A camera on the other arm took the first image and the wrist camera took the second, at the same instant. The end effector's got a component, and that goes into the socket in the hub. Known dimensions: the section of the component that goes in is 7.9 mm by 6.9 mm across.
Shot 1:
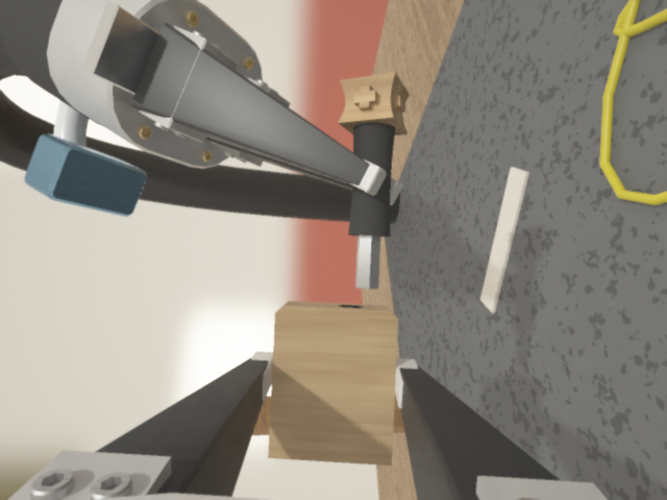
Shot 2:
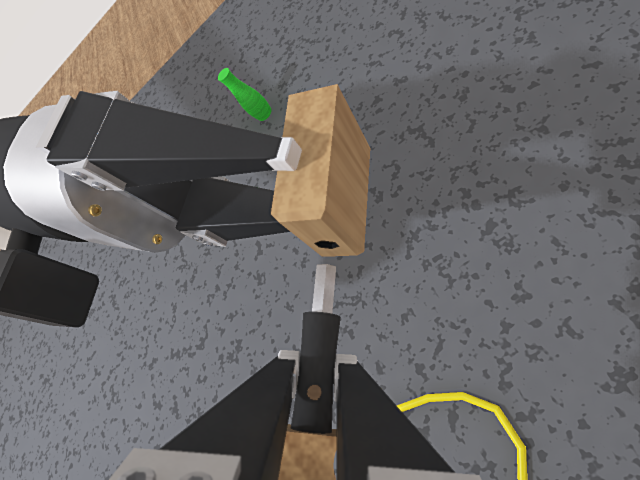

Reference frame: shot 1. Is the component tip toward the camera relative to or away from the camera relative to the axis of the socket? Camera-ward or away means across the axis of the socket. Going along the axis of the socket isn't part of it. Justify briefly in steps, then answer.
Shot 1: tip at (366, 288), socket at (350, 306)
Shot 2: tip at (326, 266), socket at (326, 244)
Let g be the gap along the axis, d the offset away from shot 1's camera, and s the offset to the right in shot 1
s ≈ 5.1 mm
In shot 1 it looks 6.2 mm out along the axis: 0.99 g + 0.13 d = 6.2
In shot 2 it looks 0.6 mm across the axis (right is positive): 0.93 d + 0.37 s = 0.6
Solving: g = 6.4 mm, d = -1.4 mm
=> Toward

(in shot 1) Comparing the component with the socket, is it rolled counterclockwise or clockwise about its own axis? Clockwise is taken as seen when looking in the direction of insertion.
Clockwise

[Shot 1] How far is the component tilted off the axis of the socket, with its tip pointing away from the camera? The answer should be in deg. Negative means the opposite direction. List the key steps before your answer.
If it were straight, the component would be seen about 85° from end-on
It's seen about 85° from end-on
Its back end leans 85 - 85 = 0°
=> 0

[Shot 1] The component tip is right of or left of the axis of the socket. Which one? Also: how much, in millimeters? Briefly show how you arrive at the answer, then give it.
Tip at (366, 288), socket at (350, 306)
Gap along the axis ≈ 6.5 mm
Pushed straight in, it lands at (366, 307)
Its miss has a component of 15.3 px right
Scale that way ≈ 3.03 px/mm
Offset = 15.3 / 3.03 = 5.0 mm
=> Right, 5.0 mm
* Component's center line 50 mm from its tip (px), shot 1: (373, 136)
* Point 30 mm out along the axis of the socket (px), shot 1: (354, 216)
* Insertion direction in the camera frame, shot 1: [-0.05, 1.00, -0.01]
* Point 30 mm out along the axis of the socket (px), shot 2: (318, 332)
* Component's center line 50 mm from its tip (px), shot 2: (312, 421)
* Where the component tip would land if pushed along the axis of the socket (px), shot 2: (328, 249)
